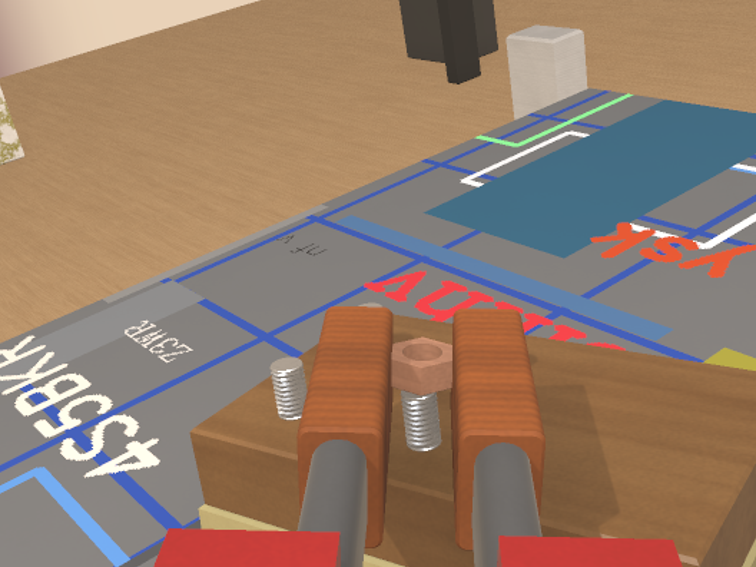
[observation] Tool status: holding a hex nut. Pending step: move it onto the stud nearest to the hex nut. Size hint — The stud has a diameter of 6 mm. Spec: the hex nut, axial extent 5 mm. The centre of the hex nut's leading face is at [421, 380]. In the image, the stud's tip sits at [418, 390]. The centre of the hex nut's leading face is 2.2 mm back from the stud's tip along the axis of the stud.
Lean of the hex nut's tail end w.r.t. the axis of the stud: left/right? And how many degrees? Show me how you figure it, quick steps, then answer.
Leading end at [421, 380]
10 mm back along its center line: [422, 323]
If it were straight, that would be at [415, 323]
The difference has a component of 6.9 px right
At about 6.39 px/mm, that's 6.9 / 6.39 = 1.1 mm
Its tail end leans asin(1.1 / 10) = 6° that way, so its leading end points left
Answer: Right, 6°
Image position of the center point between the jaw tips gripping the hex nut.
[422, 358]
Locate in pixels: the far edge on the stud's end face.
[417, 382]
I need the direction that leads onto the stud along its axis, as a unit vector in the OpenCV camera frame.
[0.10, 0.91, 0.41]
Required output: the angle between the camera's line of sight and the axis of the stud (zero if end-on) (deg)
63°
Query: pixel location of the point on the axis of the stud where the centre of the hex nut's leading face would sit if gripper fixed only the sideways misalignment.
[417, 378]
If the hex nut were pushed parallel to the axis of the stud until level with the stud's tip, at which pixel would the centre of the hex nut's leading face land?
[423, 392]
